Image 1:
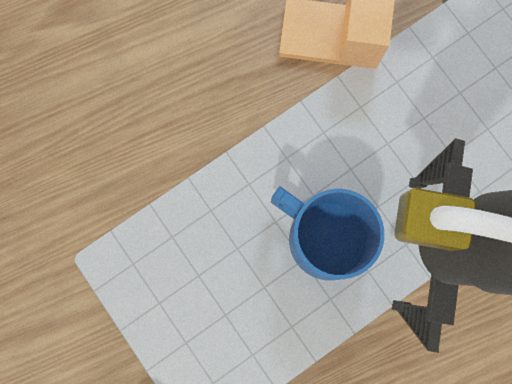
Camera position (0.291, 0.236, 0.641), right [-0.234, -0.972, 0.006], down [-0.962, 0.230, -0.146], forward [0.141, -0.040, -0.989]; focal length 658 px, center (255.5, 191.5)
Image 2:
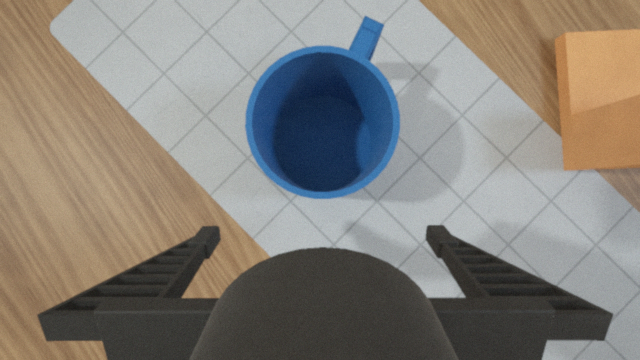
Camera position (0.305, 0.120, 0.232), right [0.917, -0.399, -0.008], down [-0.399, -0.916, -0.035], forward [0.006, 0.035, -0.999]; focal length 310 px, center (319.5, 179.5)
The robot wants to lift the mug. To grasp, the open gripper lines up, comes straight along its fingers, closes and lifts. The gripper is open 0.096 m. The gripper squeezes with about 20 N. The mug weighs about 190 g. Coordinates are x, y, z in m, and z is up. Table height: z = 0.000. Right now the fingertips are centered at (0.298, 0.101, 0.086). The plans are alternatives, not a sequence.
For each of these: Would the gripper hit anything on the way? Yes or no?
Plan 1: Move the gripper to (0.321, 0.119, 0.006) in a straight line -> Yes
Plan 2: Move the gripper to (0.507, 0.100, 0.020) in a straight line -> Yes
